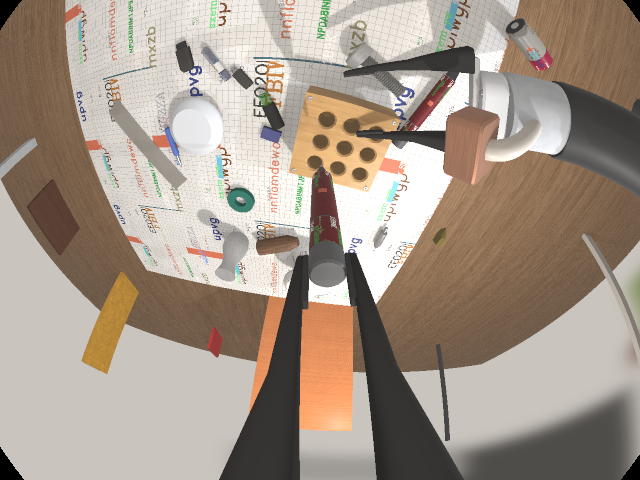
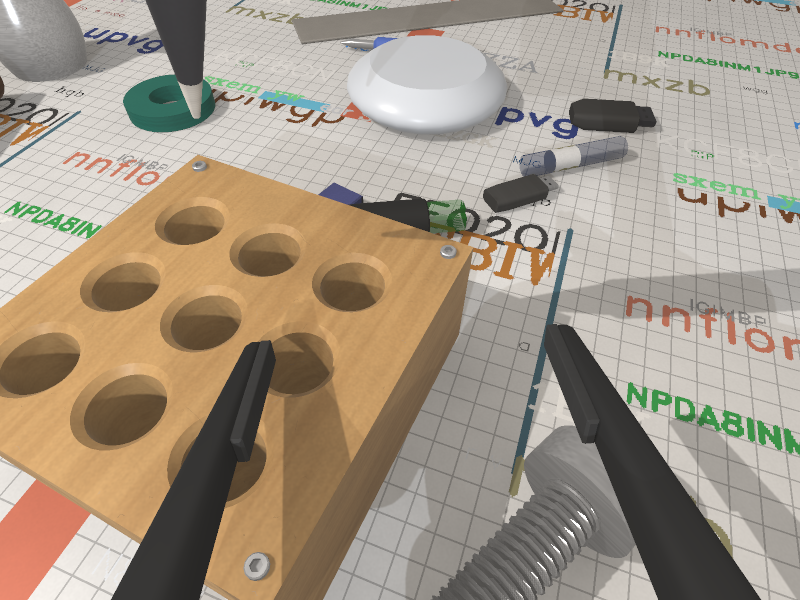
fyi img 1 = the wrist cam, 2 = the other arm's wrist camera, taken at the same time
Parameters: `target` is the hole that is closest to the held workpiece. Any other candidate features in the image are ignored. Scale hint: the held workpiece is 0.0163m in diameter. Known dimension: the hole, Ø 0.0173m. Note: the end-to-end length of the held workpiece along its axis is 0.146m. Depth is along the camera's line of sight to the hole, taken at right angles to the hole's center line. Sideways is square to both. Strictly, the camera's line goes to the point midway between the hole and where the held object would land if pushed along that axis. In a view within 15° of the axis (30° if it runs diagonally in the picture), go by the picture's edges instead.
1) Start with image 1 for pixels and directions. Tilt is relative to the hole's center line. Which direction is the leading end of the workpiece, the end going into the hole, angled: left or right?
left
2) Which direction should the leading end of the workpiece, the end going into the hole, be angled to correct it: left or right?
right
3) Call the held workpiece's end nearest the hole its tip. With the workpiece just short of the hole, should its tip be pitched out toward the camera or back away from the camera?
Out toward the camera
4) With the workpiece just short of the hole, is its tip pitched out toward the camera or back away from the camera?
Back away from the camera
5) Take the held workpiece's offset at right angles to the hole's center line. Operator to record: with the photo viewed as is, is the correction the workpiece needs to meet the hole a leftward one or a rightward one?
Leftward
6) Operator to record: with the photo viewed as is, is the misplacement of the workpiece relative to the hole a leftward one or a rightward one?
Rightward
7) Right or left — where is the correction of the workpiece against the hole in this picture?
Left
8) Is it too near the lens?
No
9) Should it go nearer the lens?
Yes
